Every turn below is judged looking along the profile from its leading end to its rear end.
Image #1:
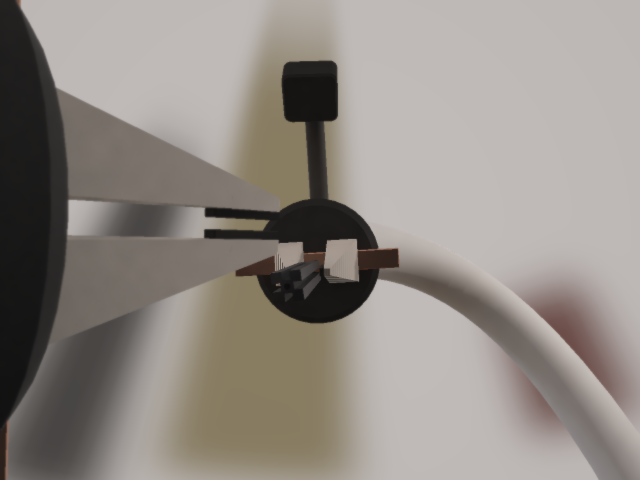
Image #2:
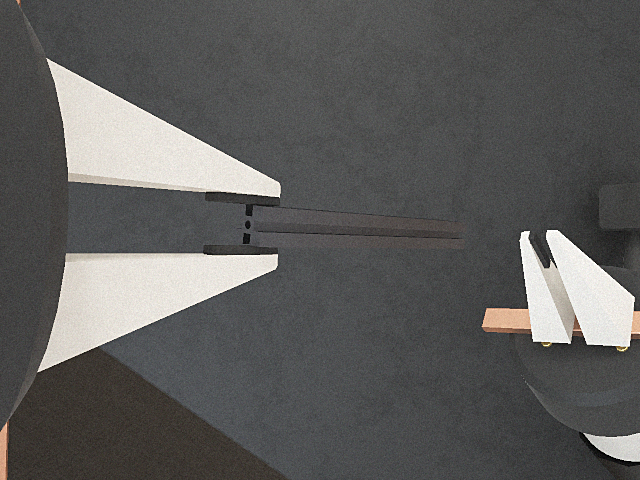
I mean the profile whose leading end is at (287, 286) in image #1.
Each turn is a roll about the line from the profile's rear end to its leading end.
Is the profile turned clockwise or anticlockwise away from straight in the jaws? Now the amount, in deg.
anticlockwise, 5°
